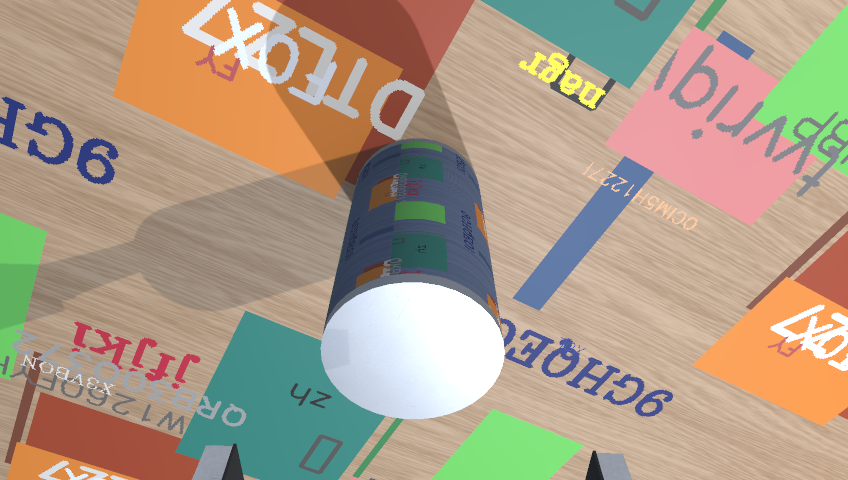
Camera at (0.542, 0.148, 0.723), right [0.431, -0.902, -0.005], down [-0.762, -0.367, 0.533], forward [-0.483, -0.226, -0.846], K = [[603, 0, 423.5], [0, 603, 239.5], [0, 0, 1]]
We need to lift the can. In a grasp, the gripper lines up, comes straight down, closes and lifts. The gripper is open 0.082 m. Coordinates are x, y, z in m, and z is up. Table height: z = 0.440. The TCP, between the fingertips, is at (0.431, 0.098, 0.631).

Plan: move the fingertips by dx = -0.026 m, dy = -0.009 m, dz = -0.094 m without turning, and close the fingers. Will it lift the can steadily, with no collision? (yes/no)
yes
